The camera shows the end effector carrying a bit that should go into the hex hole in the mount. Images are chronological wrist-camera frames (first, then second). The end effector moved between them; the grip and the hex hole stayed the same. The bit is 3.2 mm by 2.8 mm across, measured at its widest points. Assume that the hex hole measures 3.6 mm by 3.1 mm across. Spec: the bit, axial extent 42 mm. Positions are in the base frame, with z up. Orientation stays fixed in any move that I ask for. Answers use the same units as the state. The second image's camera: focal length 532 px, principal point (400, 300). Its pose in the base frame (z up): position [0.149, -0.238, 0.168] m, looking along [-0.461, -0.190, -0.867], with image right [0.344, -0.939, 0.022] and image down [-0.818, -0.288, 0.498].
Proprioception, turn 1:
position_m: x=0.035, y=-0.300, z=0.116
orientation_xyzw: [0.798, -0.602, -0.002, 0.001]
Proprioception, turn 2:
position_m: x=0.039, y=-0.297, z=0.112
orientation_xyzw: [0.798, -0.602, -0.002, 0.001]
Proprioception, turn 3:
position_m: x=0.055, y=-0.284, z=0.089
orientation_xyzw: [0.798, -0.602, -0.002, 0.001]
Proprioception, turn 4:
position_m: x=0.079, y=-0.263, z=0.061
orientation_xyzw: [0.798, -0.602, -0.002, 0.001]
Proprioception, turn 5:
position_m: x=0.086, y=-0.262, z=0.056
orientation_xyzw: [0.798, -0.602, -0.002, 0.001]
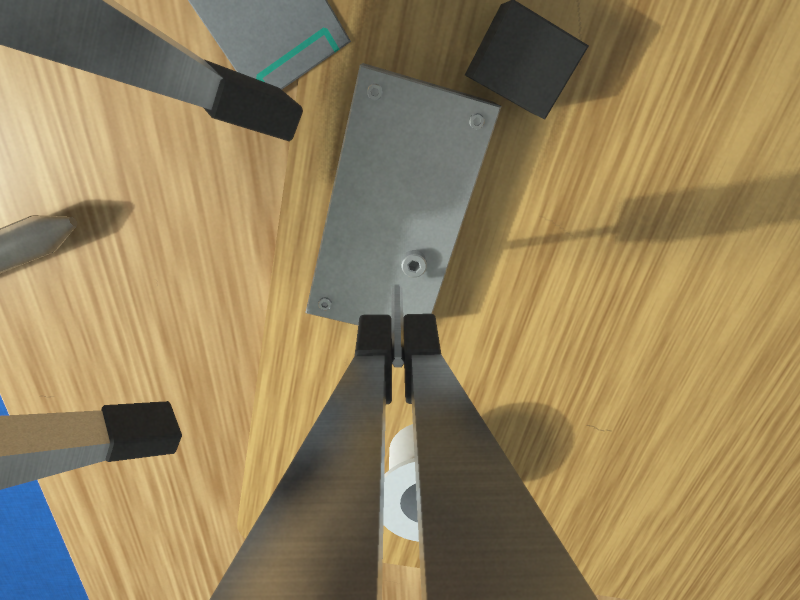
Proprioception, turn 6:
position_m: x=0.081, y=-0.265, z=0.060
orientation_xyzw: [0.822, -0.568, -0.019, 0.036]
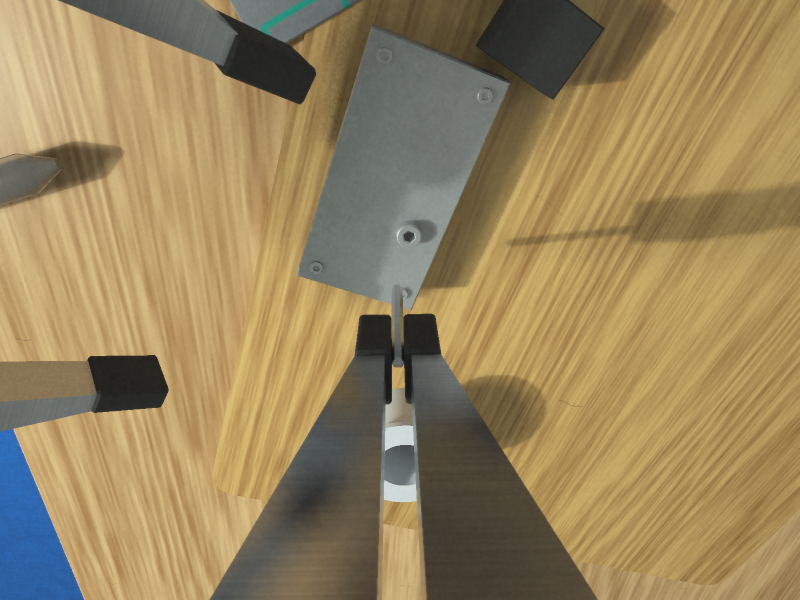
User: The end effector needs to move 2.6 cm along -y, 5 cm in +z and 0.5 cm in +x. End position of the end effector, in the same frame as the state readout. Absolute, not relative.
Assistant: x=0.086, y=-0.291, z=0.110
